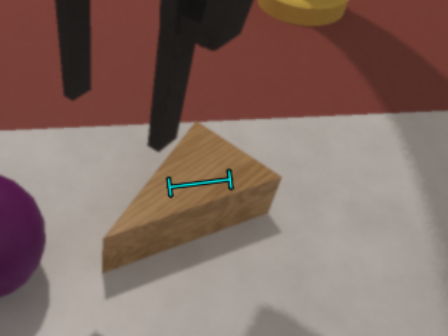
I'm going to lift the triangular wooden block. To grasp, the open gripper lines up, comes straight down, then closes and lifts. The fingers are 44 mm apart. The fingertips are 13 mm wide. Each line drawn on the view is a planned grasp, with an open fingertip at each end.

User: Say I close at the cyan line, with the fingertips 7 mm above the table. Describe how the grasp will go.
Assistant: A finger hits the triangular wooden block on the way in.
